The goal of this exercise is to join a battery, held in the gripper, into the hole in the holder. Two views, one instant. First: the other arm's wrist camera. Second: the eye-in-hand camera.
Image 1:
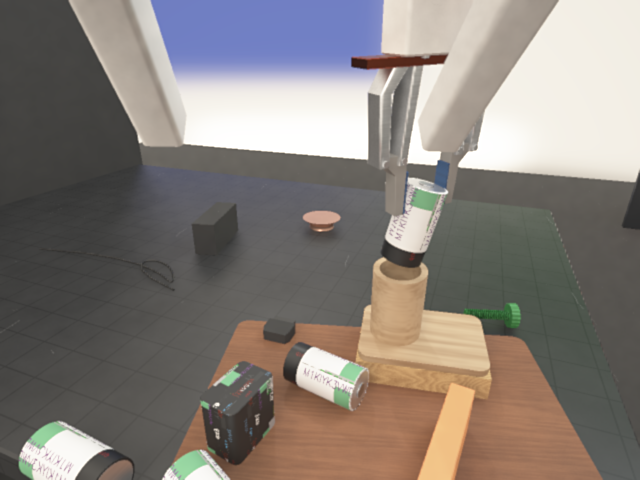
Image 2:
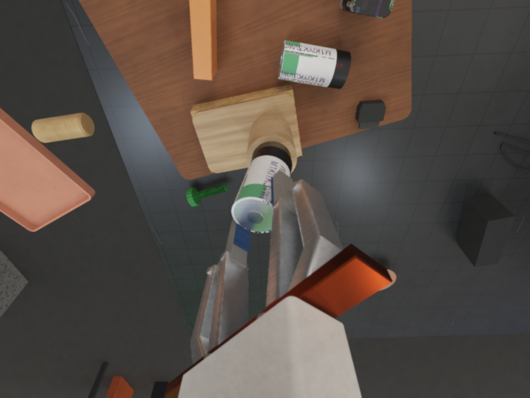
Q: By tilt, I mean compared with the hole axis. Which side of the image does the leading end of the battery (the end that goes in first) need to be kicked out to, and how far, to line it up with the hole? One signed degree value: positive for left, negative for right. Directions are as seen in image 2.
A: 11.6°
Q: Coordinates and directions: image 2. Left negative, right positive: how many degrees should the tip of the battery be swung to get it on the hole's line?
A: -11.6°
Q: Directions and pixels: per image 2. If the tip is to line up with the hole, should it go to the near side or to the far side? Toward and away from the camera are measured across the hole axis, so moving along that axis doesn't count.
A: far side
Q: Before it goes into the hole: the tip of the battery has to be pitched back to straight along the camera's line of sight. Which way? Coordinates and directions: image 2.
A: Away from the lens
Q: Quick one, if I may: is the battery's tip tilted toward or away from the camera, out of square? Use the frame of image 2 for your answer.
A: Toward
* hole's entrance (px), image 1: (400, 269)
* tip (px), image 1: (400, 257)
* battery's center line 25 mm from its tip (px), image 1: (410, 229)
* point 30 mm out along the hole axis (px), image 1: (403, 236)
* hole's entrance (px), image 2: (271, 159)
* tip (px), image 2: (272, 163)
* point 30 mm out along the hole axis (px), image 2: (272, 176)
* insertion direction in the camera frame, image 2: [0.00, -0.54, 0.84]
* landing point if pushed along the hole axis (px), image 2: (272, 157)
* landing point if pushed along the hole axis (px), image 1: (399, 270)
